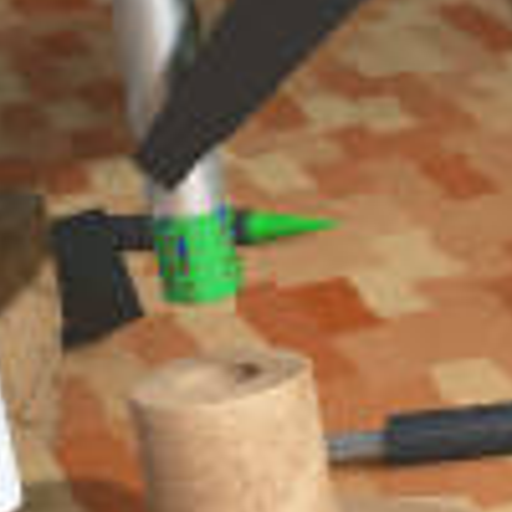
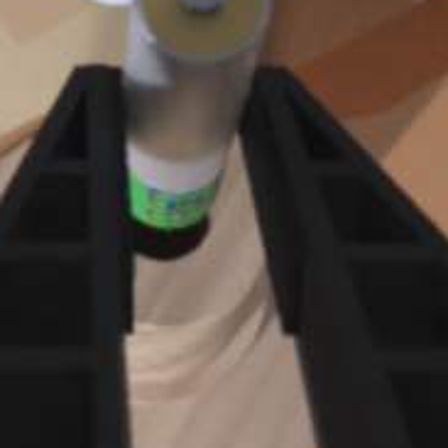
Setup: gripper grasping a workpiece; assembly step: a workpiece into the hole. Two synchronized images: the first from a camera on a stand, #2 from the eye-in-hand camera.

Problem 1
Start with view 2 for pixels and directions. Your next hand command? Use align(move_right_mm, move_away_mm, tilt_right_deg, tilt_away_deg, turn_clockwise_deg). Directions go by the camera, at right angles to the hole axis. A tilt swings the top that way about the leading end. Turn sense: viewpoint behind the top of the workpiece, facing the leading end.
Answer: align(0.0, 0.1, 0, 0, 0)
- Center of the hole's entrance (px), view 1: (218, 376)
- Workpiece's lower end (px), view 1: (204, 294)
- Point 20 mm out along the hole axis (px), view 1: (192, 230)
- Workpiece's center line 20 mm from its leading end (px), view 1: (178, 146)
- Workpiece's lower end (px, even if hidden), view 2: (167, 175)
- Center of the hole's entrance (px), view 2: (161, 208)
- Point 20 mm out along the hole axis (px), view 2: (173, 146)
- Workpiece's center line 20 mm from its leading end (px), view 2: (181, 106)
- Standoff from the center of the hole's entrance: 11 mm
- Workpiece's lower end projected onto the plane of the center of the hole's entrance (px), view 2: (161, 208)
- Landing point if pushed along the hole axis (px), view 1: (219, 376)
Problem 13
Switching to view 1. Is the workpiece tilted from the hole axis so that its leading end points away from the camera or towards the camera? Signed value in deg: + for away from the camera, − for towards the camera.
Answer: 0
